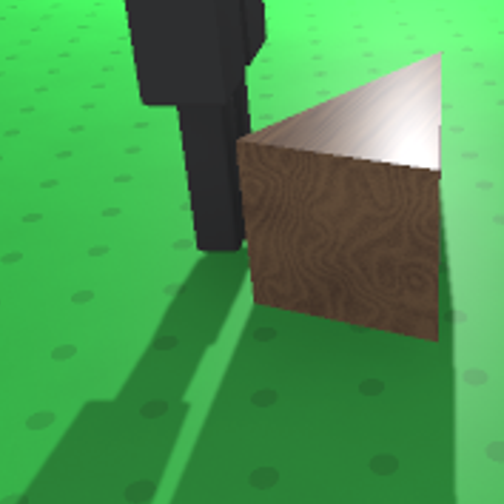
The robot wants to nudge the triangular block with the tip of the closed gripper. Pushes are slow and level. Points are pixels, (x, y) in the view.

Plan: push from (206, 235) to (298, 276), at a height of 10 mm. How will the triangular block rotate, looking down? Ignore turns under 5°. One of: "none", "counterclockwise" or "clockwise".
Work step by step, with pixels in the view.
In the view, it goes mostly right.
The center of mass is at (379, 194). Projected to the push's height, it's at (380, 234).
The push's line passes below the center of mass.
Pushing right, below the center of mass, turns it counterclockwise.
Answer: counterclockwise
